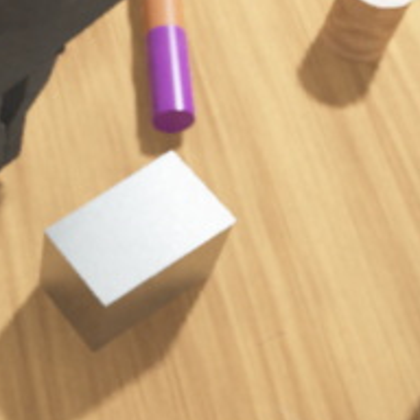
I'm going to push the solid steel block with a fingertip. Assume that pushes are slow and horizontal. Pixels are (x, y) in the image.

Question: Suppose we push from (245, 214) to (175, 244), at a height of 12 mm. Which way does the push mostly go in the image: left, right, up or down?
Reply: left

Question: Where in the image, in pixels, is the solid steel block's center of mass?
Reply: (132, 253)

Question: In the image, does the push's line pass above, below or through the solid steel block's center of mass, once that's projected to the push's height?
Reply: Through it

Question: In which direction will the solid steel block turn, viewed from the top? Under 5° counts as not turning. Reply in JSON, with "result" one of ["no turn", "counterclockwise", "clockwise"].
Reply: {"result": "no turn"}
